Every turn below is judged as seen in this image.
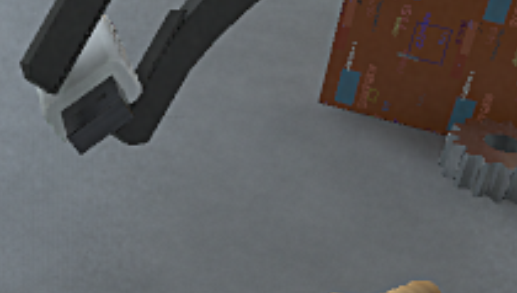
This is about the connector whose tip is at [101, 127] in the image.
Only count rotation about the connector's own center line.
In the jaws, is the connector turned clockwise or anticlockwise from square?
Clockwise
